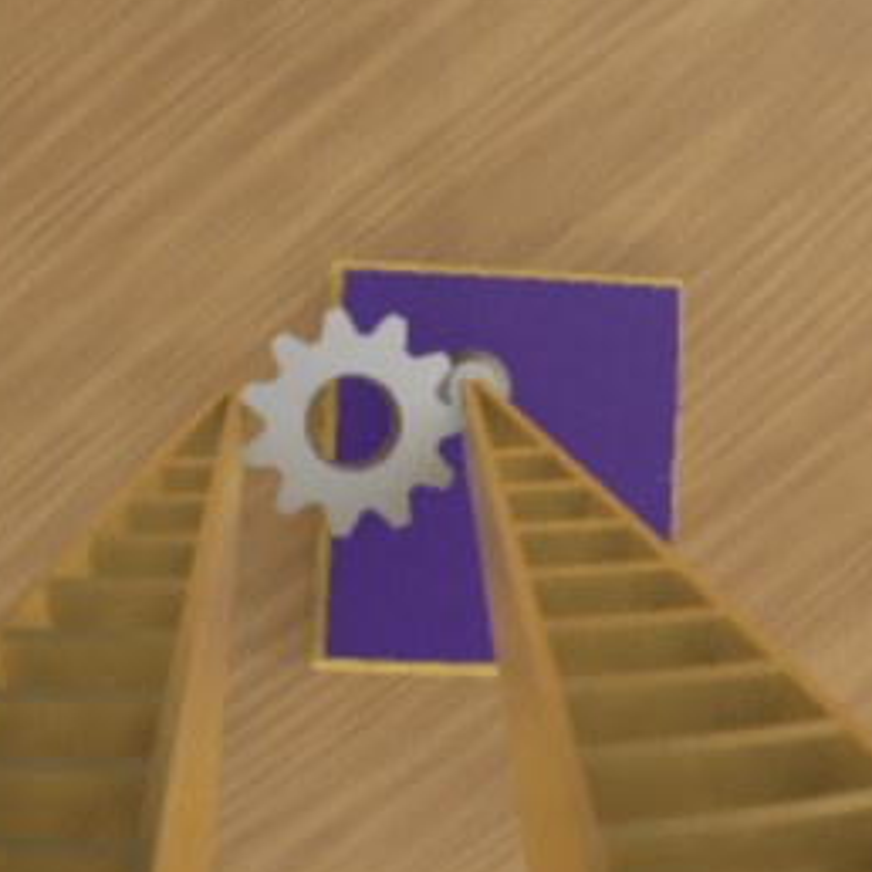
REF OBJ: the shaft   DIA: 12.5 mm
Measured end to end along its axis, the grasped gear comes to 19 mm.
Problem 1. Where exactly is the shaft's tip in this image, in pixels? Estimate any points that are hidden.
[473, 387]
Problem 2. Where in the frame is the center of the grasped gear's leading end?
[347, 419]
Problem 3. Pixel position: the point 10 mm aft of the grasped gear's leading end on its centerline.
[350, 421]
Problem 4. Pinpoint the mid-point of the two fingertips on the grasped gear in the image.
[353, 402]
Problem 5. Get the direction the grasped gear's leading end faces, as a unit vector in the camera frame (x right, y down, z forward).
[-0.05, 0.04, 1.00]
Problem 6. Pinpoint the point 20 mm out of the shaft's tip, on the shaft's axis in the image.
[488, 381]
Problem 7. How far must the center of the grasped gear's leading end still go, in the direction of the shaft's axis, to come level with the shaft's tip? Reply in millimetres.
Unclear when looking along the axis: probably 0 to 13 mm. A side view would settle it.
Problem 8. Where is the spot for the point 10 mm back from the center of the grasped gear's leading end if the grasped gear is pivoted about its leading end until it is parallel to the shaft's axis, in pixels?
[347, 419]
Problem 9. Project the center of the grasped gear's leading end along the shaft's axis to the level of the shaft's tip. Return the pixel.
[347, 419]
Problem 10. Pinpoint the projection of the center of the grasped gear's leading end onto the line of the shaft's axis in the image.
[475, 386]
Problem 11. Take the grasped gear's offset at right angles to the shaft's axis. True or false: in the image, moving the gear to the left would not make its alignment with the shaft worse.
False
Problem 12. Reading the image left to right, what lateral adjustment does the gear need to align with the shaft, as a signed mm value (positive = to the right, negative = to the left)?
+20.6 mm
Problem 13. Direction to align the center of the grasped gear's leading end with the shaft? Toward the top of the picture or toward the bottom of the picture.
up
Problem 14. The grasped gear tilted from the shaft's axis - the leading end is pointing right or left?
left
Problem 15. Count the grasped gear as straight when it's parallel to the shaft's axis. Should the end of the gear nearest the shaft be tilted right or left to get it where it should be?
right
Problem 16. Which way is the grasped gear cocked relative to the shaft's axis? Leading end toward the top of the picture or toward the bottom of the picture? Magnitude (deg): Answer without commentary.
2° up
